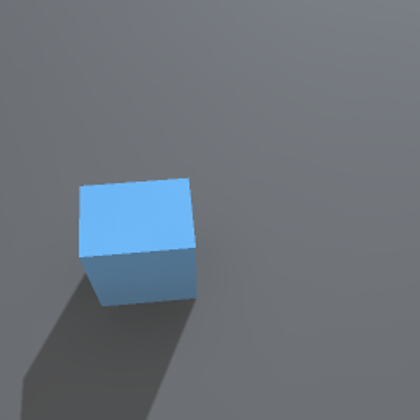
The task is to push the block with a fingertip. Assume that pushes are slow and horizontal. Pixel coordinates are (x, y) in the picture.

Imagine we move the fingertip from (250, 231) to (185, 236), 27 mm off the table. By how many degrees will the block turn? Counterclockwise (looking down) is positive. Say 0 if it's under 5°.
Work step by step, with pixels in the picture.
In the picture, it goes mostly left.
The center of mass is at (142, 246). Projected to the push's height, it's at (141, 240).
The push's line passes through the center of mass.
Pushing left, through the center of mass, slides it with almost no turn.
Answer: 0
